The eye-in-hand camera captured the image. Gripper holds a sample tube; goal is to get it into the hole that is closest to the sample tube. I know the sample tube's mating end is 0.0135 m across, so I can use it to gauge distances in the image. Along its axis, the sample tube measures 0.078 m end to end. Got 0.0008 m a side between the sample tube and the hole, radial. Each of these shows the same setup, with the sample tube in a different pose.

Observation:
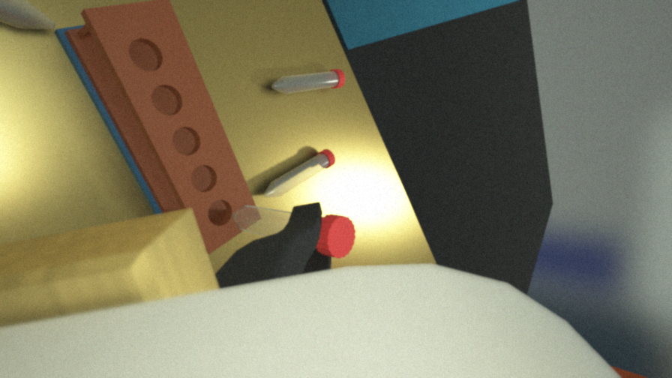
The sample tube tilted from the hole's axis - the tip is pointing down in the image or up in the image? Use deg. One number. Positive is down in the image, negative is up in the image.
0
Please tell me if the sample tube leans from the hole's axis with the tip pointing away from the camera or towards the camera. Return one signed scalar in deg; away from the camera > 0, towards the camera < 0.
0
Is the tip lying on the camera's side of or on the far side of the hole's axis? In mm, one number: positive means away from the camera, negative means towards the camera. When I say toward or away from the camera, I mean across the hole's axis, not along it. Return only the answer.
0
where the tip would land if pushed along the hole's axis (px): (220, 212)
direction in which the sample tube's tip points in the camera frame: [-0.73, -0.06, 0.68]

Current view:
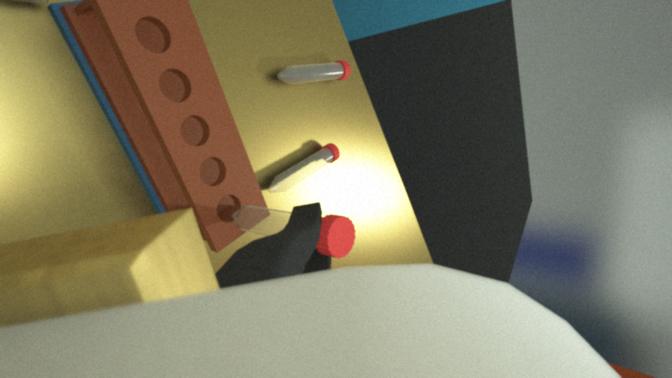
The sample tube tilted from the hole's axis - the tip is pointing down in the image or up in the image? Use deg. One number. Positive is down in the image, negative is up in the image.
0
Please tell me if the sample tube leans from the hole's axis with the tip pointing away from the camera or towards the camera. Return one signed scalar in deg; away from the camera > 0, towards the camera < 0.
+3
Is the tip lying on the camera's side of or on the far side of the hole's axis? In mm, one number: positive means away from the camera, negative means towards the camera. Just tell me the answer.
+4
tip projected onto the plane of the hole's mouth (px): (234, 215)
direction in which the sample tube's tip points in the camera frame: [-0.73, -0.06, 0.68]
